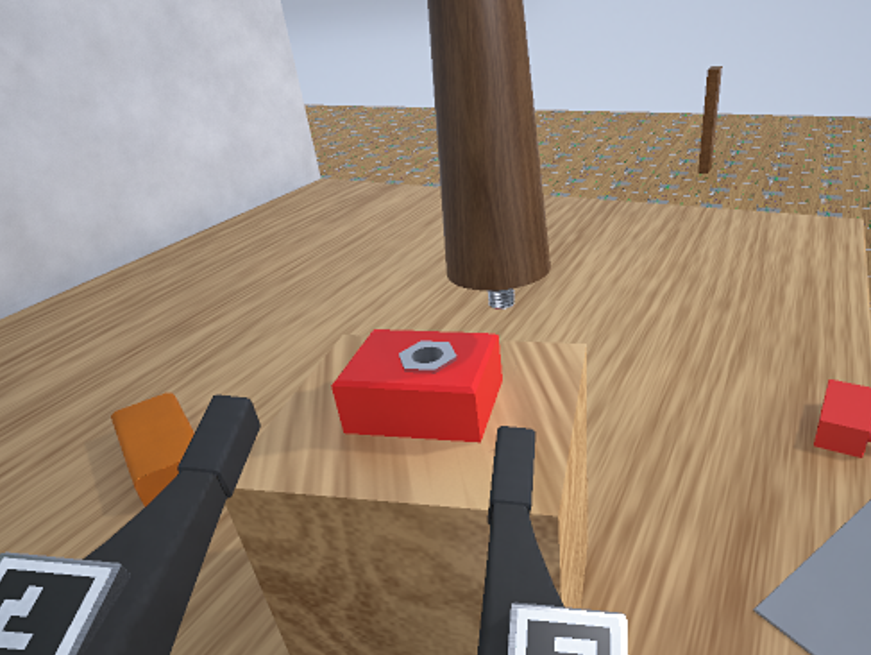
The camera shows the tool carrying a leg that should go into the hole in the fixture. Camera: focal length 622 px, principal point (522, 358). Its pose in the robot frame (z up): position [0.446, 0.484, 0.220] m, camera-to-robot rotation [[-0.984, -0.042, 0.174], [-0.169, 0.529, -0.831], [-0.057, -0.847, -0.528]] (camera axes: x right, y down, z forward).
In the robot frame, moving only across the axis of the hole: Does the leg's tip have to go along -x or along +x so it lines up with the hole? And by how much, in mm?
+x, 20.4 mm

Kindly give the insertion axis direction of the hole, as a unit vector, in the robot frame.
[0.00, 0.00, -1.00]

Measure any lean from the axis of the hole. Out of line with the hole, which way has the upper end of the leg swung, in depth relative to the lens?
Away from the lens

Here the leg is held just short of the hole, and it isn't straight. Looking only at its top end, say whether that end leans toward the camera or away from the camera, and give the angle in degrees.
Away from the camera, 1.6°

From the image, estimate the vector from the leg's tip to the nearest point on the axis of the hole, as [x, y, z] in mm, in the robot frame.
[20.4, 14.4, 0.0]

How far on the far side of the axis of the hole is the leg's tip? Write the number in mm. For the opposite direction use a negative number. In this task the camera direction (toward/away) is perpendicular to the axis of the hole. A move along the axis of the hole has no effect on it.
7.5

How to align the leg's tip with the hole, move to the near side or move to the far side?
near side

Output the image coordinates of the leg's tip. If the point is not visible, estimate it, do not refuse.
(501, 304)

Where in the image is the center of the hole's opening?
(427, 354)

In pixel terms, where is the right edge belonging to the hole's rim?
(443, 352)

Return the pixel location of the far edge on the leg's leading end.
(500, 299)

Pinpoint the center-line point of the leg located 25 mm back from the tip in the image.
(494, 223)

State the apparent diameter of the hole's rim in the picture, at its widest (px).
32 px

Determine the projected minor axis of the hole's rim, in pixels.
16 px

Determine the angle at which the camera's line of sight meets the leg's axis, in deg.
64.8°

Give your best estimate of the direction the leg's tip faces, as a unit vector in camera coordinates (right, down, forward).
[0.06, 0.86, 0.50]

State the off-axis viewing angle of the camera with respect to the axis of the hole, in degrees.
59.4°

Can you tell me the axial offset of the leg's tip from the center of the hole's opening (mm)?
9.9 mm

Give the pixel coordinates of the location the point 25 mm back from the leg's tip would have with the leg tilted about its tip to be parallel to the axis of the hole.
(495, 224)

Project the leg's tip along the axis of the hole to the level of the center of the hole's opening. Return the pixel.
(504, 333)

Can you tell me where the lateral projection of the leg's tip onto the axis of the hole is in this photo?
(422, 325)
